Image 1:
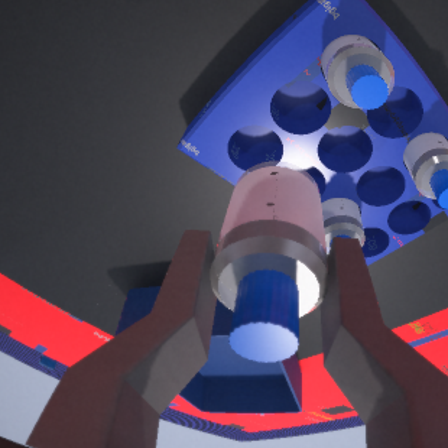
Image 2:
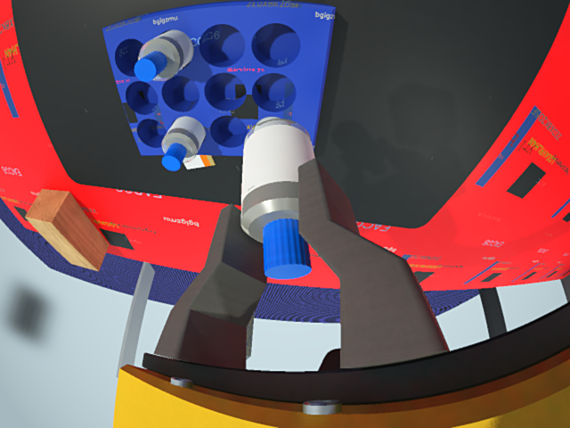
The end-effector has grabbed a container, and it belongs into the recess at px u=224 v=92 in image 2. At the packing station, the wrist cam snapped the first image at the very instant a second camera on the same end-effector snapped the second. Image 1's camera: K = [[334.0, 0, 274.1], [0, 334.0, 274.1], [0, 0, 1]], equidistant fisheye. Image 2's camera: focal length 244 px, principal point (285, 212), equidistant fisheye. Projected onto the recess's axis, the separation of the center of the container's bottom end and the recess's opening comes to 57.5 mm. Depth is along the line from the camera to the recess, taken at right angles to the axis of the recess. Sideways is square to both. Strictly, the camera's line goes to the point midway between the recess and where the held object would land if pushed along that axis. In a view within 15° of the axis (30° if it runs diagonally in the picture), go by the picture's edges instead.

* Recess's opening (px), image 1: (345, 150)
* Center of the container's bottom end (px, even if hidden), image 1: (276, 197)
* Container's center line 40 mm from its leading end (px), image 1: (266, 311)
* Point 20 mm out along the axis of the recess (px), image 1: (351, 175)
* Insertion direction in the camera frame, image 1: [0.03, -0.78, 0.62]
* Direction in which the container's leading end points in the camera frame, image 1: [0.05, -0.69, 0.72]
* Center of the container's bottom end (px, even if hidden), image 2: (277, 142)
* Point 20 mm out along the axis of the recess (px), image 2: (215, 108)
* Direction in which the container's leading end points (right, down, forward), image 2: [-0.08, -0.84, 0.54]
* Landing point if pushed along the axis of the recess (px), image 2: (283, 83)
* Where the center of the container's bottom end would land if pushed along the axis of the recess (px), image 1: (280, 111)
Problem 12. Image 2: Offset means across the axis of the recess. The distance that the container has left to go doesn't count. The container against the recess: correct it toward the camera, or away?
away
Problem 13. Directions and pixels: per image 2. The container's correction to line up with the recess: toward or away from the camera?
Away
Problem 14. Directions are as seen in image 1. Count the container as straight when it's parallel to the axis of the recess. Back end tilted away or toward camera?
toward
